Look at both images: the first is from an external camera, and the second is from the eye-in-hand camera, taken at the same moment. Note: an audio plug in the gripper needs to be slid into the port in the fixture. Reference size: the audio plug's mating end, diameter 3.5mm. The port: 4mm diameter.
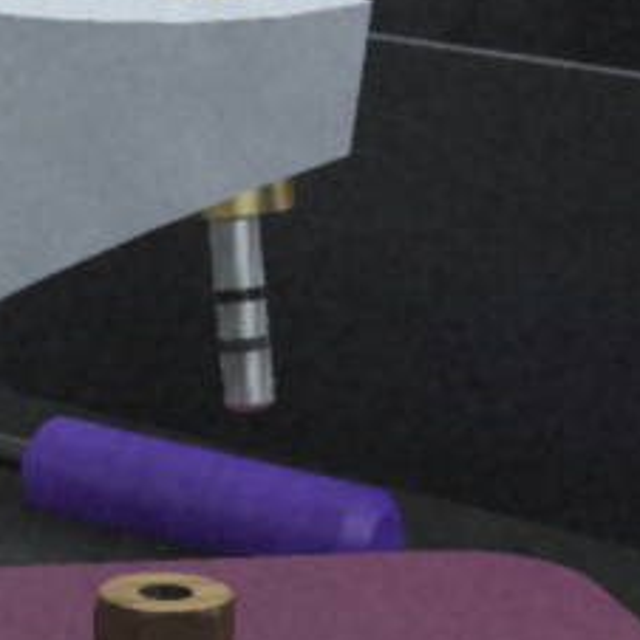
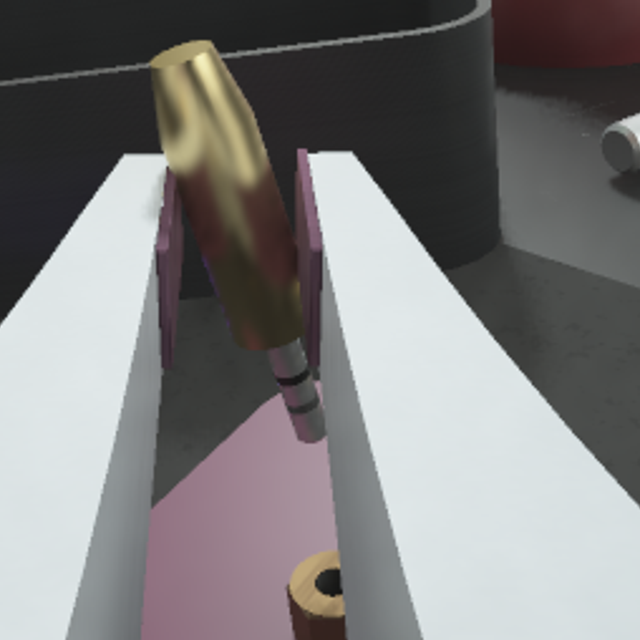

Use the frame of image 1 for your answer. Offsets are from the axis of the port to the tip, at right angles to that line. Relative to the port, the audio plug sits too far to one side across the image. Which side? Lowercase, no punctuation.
right

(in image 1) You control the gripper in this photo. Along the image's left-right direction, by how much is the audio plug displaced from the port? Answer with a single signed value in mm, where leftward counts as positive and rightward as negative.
-5.4 mm

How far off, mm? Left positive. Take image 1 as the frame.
-5.4 mm

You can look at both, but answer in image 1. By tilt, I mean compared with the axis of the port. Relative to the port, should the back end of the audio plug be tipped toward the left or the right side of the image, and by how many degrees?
Toward the right side, 7 degrees

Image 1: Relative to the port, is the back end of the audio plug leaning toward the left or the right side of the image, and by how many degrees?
Toward the left side, 7 degrees

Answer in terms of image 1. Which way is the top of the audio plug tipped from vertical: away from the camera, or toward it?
away

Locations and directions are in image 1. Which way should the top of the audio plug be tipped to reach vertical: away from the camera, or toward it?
toward

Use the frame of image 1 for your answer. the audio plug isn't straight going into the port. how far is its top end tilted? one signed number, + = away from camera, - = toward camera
+6°

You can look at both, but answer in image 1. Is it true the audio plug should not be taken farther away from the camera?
Yes

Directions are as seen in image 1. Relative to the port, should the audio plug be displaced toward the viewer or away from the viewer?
Toward the viewer
